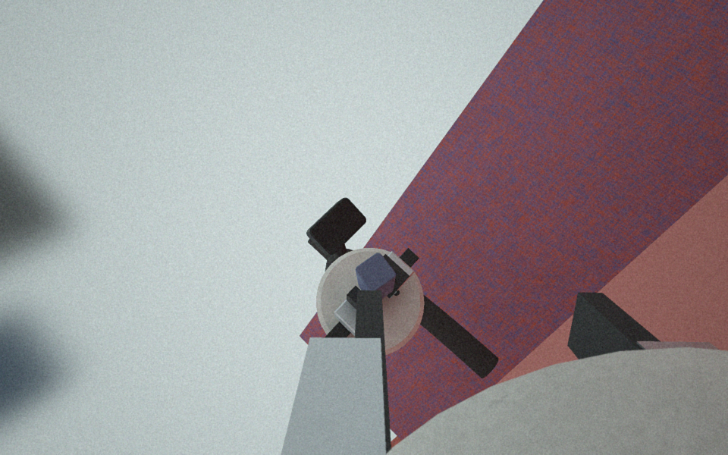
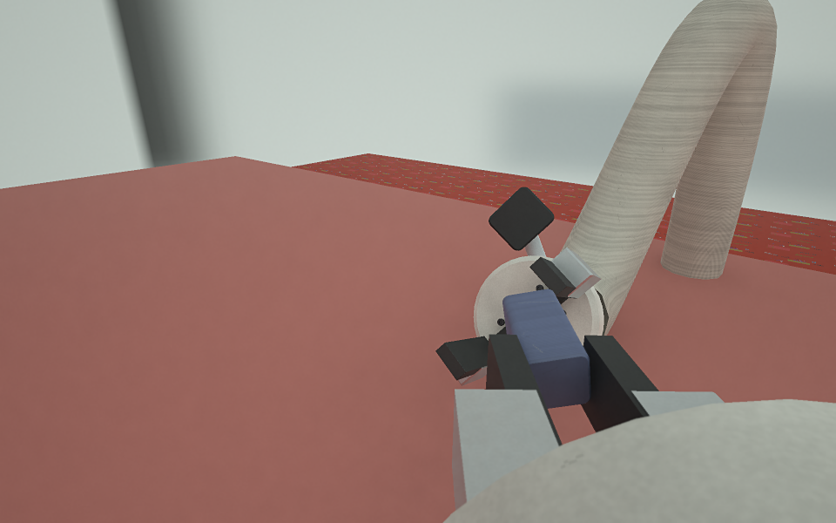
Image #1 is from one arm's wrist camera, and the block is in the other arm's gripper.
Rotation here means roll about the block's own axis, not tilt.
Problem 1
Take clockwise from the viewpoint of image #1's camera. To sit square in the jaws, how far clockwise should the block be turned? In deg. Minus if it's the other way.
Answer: -11
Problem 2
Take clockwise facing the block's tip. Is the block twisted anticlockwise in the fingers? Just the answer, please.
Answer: no
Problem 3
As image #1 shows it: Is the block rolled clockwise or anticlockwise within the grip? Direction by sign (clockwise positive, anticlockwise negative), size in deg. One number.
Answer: 11
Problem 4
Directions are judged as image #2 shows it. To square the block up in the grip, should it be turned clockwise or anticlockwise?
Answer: clockwise
